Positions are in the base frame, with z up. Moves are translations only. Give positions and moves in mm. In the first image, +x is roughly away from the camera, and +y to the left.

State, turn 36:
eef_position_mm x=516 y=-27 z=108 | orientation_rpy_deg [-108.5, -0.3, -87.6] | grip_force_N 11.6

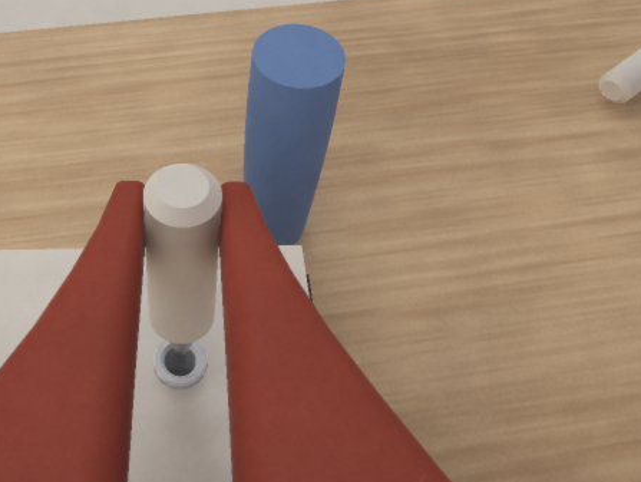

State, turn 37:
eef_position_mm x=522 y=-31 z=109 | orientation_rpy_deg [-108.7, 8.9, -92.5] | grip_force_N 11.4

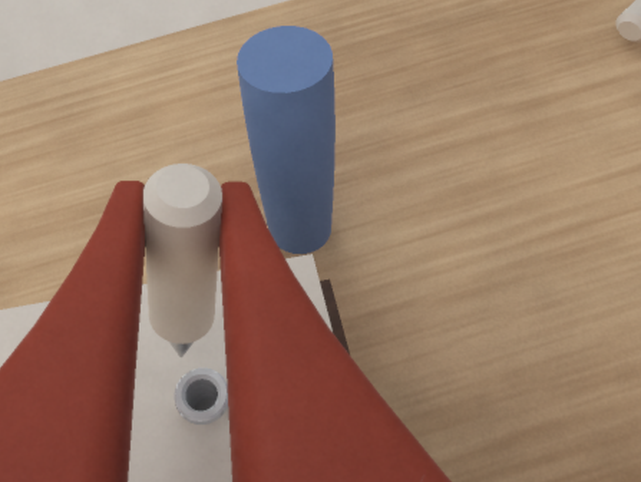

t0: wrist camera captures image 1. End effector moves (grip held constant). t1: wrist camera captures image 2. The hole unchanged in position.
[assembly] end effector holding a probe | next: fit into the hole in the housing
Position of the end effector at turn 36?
x=516 y=-27 z=108
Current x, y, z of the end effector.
x=522 y=-31 z=109
